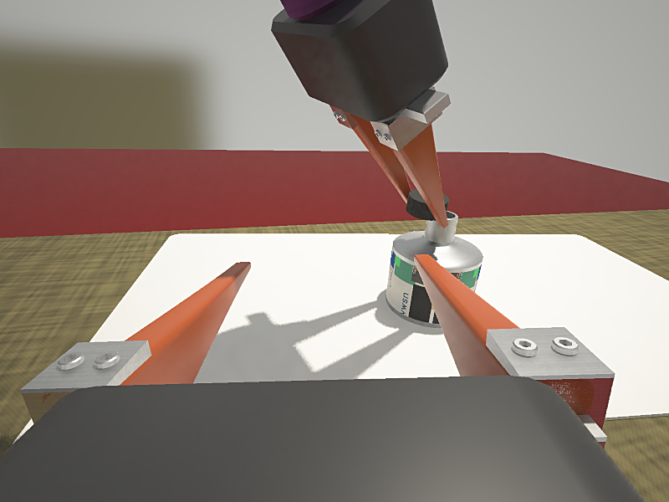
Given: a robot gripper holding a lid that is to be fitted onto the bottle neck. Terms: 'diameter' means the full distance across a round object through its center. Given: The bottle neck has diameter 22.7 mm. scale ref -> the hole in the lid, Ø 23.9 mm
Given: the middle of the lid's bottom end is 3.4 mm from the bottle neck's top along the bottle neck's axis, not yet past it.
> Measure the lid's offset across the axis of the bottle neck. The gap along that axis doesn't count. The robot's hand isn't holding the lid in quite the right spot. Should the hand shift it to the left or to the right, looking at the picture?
It should shift it to the right.
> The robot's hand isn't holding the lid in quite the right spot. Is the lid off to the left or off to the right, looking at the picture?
It's off to the left.
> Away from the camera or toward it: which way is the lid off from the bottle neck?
toward
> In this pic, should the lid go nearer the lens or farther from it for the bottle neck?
Farther
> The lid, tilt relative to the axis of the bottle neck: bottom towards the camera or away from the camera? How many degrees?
6 degrees away
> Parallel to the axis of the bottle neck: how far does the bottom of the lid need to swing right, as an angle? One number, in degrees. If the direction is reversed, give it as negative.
3
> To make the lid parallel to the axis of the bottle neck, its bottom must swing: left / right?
Right
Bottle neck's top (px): (443, 214)
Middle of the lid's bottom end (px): (425, 211)
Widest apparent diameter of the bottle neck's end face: 29 px
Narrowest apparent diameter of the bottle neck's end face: 8 px
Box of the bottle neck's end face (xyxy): [428, 209, 457, 219]
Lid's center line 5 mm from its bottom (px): (426, 205)
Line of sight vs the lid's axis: 67 degrees
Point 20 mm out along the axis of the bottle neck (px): (447, 188)
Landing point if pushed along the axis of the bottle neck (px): (424, 216)
